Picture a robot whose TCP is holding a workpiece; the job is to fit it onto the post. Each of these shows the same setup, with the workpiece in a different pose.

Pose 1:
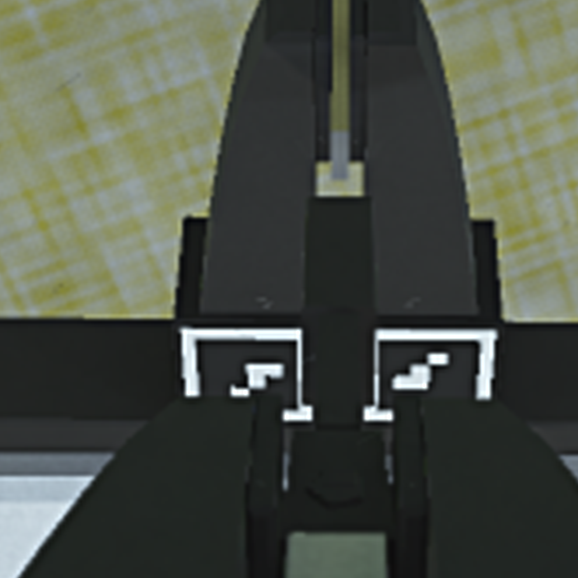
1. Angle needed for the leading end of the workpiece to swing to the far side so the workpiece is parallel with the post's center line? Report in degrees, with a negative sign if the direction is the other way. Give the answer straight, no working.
0
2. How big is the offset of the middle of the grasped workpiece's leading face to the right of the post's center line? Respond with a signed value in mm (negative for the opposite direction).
0.1
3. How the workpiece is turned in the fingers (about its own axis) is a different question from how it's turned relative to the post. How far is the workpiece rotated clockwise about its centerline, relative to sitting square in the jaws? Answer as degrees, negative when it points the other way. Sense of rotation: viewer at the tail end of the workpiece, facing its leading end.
0
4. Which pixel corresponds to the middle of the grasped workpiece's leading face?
(339, 242)

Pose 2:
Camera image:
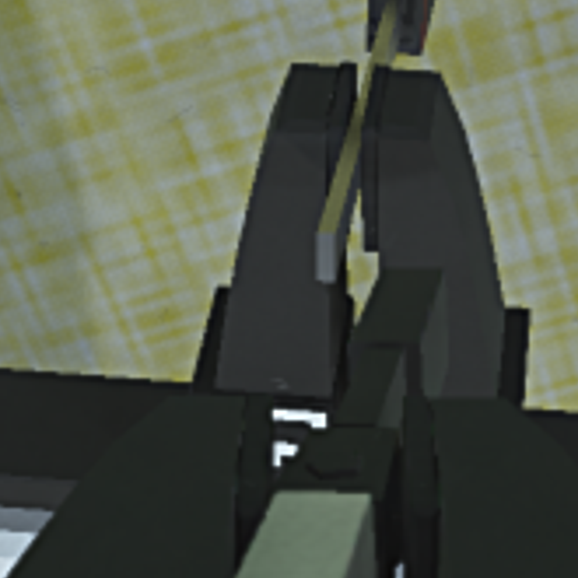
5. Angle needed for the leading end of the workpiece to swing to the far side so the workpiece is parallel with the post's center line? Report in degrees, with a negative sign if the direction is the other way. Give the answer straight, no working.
-11
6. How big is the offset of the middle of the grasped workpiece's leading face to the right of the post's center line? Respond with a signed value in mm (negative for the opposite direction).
9.1
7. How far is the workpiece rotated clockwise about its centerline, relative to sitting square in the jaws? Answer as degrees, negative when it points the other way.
-4
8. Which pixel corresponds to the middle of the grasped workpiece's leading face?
(414, 316)

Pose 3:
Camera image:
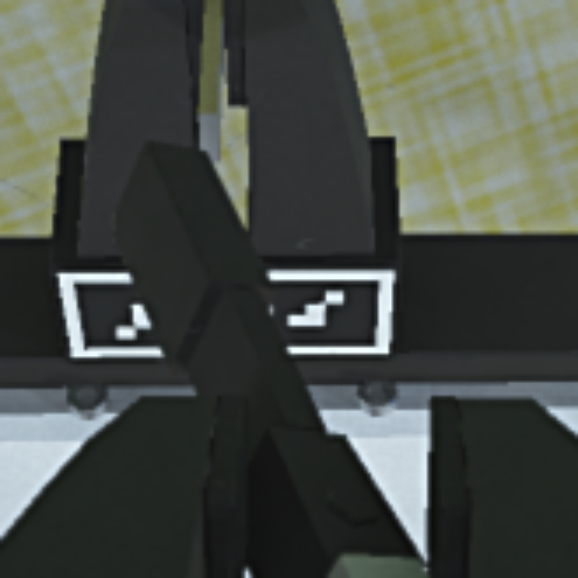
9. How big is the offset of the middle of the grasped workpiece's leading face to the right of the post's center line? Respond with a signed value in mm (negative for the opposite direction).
-4.1
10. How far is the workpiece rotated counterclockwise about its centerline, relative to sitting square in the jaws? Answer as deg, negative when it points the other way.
-25
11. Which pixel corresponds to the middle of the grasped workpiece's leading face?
(157, 188)
